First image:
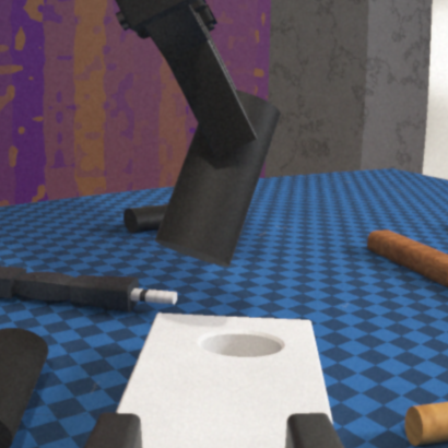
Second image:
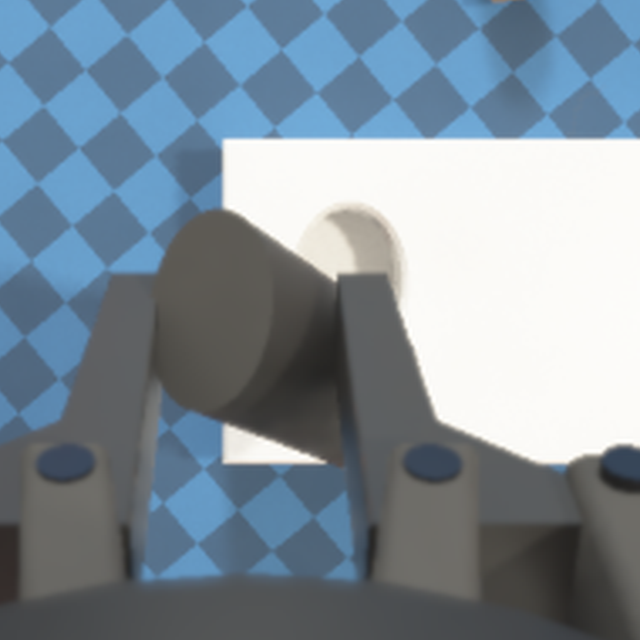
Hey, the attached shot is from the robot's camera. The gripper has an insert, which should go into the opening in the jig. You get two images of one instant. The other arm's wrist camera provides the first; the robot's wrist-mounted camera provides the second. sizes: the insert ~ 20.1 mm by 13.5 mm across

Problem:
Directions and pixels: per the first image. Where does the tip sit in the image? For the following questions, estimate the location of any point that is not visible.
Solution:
(191, 253)

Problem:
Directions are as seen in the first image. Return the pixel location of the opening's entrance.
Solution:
(241, 342)

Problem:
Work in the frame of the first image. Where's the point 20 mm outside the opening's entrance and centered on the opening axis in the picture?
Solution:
(244, 271)

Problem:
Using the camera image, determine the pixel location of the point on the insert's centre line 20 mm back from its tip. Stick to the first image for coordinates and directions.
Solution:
(217, 181)

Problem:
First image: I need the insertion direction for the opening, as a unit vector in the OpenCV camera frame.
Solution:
[-0.02, 0.95, 0.30]

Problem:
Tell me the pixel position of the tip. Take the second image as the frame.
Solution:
(371, 395)

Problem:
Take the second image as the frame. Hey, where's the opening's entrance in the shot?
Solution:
(349, 284)

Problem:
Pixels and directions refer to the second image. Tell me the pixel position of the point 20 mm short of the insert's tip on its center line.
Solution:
(307, 361)

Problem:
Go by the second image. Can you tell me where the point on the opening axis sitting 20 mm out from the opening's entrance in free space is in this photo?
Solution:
(361, 286)

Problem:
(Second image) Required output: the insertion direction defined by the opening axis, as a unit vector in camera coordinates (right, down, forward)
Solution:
[0.00, -0.07, 1.00]

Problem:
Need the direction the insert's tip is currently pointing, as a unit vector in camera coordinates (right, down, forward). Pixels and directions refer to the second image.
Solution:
[0.44, 0.21, 0.87]

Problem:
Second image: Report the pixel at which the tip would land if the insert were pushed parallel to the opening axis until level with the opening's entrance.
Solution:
(355, 379)

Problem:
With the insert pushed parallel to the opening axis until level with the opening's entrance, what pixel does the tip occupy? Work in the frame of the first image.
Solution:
(190, 341)

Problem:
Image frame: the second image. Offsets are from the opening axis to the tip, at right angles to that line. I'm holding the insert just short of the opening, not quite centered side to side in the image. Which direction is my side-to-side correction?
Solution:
Leftward.

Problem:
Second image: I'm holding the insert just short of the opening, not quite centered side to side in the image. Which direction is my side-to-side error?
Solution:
Rightward.

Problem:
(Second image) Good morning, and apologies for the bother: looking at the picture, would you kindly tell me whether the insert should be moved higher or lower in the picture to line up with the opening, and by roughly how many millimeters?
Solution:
Higher, by 13 mm

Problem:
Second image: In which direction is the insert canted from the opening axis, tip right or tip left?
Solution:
right

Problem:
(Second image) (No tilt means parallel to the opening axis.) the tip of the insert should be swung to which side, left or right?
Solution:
left

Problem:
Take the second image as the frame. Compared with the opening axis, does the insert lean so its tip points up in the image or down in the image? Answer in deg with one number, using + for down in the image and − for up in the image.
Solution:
15.8

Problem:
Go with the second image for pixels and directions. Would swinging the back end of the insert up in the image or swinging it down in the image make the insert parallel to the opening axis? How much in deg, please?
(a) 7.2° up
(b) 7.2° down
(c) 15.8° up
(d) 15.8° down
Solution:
d

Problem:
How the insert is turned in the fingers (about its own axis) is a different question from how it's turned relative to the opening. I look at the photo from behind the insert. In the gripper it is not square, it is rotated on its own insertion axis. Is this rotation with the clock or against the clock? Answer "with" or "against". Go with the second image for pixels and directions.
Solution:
with

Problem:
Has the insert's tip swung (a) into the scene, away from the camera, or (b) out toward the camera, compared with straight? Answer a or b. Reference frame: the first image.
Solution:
b

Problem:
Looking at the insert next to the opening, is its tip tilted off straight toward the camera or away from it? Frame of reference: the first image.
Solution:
Its tip is tilted off toward the camera.
